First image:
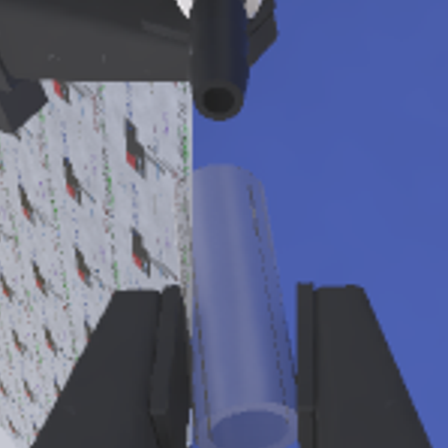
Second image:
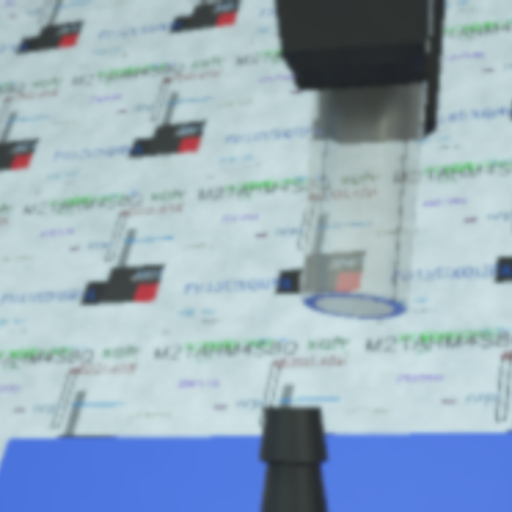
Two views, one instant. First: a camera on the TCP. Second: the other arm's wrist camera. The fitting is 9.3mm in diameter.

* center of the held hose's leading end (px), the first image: (218, 197)
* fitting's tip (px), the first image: (218, 100)
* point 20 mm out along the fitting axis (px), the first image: (218, 195)
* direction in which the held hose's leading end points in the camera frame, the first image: [-0.16, -0.81, 0.56]
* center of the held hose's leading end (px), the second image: (354, 307)
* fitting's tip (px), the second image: (293, 406)
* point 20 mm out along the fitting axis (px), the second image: (291, 234)
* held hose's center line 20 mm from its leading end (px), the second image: (366, 127)
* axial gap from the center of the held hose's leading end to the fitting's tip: 11.7 mm
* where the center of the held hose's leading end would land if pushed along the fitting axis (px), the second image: (353, 406)
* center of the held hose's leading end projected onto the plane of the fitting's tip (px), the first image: (219, 144)
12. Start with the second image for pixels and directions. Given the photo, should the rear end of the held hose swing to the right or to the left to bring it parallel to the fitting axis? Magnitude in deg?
left, 4°
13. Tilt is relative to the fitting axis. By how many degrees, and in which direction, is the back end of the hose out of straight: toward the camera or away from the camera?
5°, away from the camera
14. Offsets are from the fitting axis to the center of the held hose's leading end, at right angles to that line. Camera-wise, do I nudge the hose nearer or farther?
farther
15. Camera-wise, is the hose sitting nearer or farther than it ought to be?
nearer
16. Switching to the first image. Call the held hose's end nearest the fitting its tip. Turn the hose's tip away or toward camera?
away
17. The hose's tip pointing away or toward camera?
toward
